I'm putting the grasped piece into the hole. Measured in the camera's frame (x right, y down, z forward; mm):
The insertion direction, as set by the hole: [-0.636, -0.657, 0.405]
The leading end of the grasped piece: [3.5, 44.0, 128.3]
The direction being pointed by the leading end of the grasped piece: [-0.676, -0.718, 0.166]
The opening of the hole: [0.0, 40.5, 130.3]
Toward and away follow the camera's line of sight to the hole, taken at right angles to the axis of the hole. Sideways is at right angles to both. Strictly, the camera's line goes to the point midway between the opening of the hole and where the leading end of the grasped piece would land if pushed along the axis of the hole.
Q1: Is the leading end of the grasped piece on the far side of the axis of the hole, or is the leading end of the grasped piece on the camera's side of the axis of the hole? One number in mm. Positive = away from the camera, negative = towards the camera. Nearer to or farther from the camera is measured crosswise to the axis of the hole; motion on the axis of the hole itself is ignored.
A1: 0.1

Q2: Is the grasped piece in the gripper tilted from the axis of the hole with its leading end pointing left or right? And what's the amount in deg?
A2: left, 2 degrees

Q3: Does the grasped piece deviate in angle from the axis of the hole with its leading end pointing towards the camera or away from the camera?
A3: towards
